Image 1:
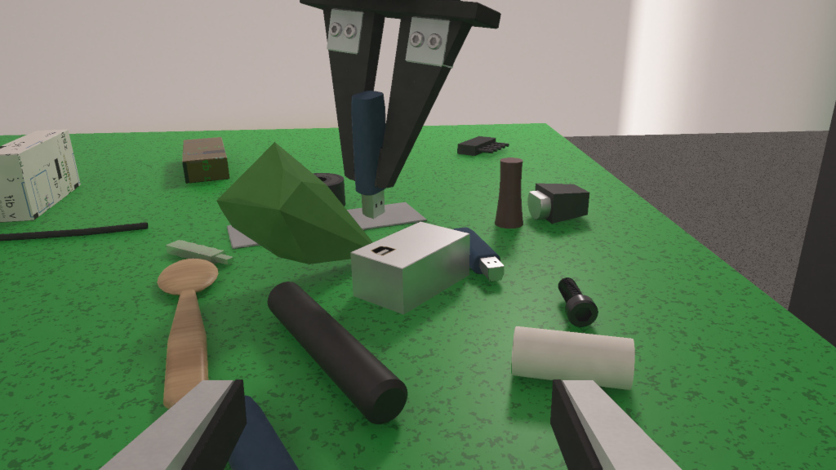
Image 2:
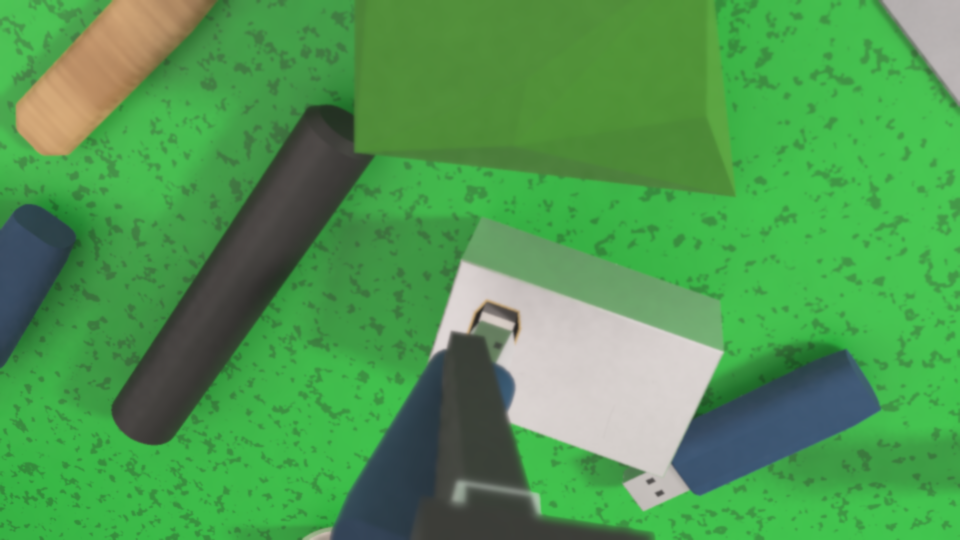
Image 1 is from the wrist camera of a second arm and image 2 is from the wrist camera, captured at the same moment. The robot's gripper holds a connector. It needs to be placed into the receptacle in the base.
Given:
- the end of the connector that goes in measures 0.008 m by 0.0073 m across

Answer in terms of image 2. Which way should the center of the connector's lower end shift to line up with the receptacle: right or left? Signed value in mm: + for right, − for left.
0
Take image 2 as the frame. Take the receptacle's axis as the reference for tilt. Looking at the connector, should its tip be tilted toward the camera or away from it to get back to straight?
away
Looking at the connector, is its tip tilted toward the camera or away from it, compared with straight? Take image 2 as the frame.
toward
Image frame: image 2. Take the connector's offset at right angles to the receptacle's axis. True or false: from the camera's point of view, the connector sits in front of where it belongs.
True
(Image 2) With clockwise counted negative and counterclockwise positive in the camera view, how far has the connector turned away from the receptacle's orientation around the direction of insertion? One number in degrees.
+3.5°
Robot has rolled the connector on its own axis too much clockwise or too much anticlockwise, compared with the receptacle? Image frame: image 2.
anticlockwise
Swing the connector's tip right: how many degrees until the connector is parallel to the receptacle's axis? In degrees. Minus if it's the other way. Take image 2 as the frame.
-5.2
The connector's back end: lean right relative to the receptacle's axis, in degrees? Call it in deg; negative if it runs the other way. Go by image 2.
-5.2
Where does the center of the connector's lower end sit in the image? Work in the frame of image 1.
[372, 213]
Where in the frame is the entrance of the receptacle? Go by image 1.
[382, 250]
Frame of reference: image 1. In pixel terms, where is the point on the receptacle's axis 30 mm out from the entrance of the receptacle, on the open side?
[379, 185]
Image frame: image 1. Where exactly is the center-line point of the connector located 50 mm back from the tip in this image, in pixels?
[368, 102]
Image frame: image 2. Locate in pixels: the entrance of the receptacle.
[496, 324]
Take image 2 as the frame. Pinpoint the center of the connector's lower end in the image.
[492, 342]
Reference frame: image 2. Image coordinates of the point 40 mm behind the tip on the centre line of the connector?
[412, 490]
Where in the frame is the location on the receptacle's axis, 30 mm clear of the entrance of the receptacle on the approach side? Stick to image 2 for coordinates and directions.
[466, 409]
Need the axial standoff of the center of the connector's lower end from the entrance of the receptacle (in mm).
16 mm
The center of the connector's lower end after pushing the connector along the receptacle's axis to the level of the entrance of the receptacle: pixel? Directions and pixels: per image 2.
[506, 301]
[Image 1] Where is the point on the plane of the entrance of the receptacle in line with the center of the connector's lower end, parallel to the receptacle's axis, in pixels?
[374, 247]
